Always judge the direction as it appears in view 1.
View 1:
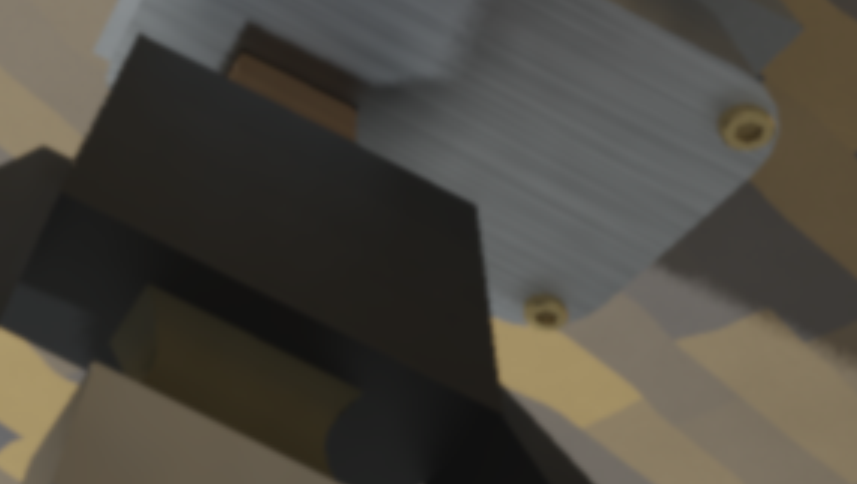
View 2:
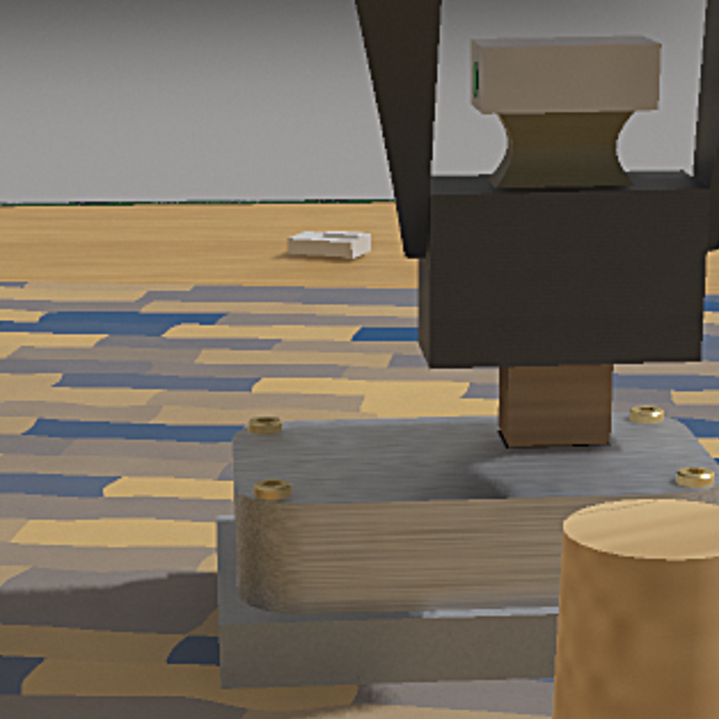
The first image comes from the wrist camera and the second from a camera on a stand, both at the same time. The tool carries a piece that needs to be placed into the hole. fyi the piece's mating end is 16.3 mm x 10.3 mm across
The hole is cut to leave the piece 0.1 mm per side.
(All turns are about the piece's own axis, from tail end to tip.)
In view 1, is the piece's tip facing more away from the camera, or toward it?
away
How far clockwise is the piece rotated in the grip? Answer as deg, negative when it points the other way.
0
